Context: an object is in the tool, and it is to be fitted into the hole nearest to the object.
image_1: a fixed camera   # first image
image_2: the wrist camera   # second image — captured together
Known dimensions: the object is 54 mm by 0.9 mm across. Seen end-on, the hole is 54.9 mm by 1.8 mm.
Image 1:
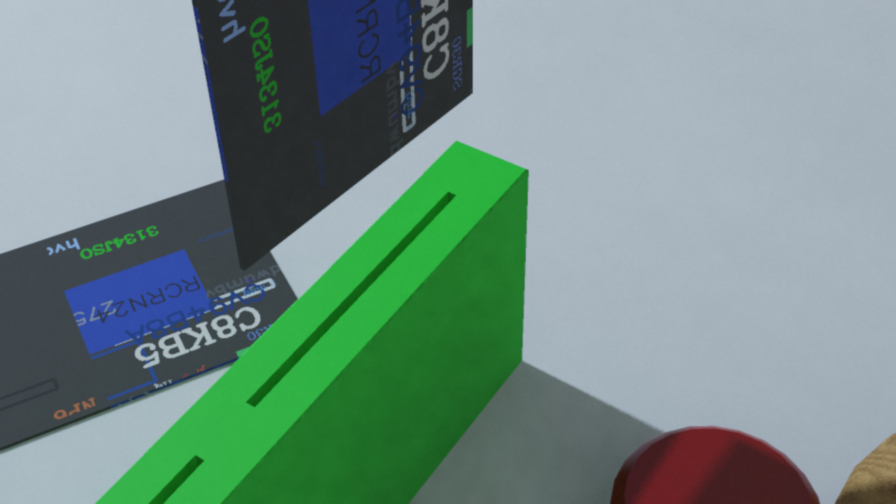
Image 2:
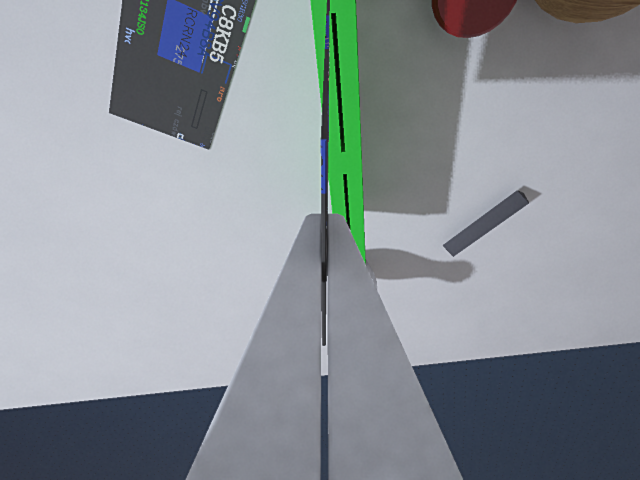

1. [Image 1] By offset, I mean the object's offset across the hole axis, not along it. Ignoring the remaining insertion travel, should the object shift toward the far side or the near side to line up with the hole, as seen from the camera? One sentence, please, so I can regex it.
It should shift toward the near side.
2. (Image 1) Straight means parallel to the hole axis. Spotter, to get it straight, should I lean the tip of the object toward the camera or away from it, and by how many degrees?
Away from the camera, 2°
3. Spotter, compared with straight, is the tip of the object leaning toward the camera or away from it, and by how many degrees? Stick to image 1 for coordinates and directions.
Toward the camera, 2°
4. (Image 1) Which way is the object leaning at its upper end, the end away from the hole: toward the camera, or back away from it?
Back away from it
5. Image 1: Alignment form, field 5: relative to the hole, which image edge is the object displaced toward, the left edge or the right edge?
Right edge
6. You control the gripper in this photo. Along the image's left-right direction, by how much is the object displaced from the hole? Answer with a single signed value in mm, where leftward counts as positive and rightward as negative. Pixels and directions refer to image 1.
-3 mm
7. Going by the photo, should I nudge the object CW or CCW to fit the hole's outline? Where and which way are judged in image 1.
Nudge it 5° CCW.
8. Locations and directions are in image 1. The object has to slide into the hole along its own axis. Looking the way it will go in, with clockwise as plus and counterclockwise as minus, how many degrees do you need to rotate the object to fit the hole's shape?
-5°
